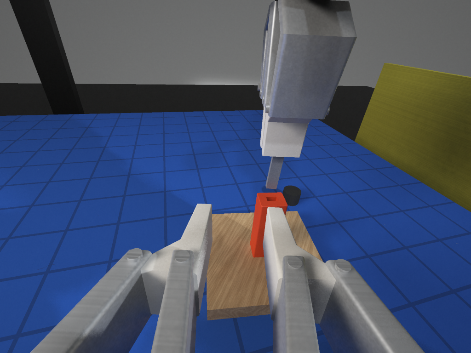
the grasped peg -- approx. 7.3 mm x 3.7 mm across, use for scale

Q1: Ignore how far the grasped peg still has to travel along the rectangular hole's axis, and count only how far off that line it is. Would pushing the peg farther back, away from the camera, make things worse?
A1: Yes

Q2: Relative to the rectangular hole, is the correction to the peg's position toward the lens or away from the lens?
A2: Toward the lens

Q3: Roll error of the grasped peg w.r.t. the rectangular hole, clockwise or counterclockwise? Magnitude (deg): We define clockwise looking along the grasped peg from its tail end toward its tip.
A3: Unclear from this view: probably between 37° clockwise and 1° counterclockwise. I'd look again from closer, or from another side.

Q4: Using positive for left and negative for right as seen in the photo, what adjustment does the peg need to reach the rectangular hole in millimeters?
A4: -2 mm

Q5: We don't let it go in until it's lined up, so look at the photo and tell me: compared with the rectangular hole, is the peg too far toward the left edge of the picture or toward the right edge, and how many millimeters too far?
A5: Toward the left edge, 2 mm
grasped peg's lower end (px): (270, 187)
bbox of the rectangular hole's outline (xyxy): [266, 196, 278, 201]
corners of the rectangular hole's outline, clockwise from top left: (266, 197), (276, 196), (278, 200), (267, 201)
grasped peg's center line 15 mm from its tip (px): (275, 169)
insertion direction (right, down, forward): [-0.06, 0.83, 0.55]
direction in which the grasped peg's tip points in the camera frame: [-0.11, 0.85, 0.52]
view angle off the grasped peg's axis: 58°
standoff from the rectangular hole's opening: 8 mm
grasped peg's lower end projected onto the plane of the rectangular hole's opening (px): (269, 196)
